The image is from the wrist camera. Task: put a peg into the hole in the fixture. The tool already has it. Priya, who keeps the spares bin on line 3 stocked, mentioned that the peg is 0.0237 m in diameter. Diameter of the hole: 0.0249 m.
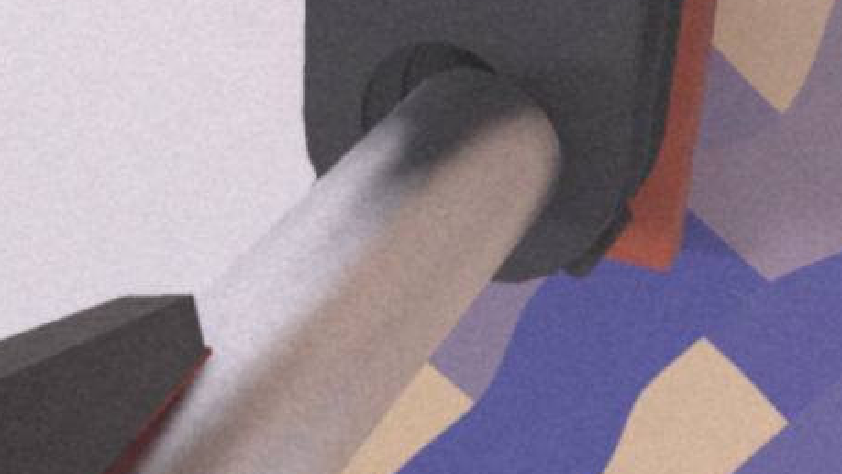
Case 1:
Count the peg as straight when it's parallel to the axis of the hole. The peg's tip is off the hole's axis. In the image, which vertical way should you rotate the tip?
Down
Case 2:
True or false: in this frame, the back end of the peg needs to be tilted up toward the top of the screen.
True
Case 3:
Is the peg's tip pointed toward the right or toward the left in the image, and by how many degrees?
Toward the right, 6°
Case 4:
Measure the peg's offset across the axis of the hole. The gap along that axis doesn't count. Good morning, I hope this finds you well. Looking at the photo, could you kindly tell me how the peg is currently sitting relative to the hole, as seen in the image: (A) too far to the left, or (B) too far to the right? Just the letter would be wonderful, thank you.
B
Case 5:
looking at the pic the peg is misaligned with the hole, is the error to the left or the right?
to the right
